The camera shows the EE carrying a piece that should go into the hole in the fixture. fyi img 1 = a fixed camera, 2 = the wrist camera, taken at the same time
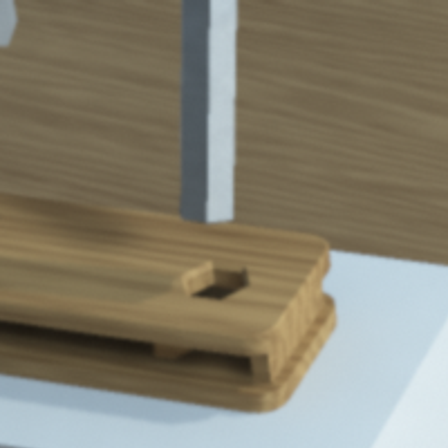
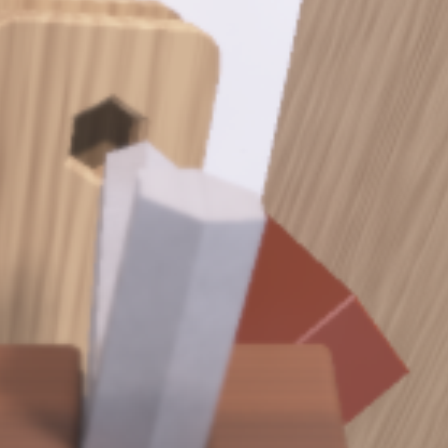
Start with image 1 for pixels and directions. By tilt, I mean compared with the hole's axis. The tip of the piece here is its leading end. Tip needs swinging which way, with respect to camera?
Away from the camera.
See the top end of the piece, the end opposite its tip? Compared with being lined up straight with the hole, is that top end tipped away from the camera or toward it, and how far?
Away from the camera, 17.4 degrees.
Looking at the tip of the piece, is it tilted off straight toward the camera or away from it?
Toward
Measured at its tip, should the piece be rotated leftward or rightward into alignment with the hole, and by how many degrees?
Rightward, 8.7°
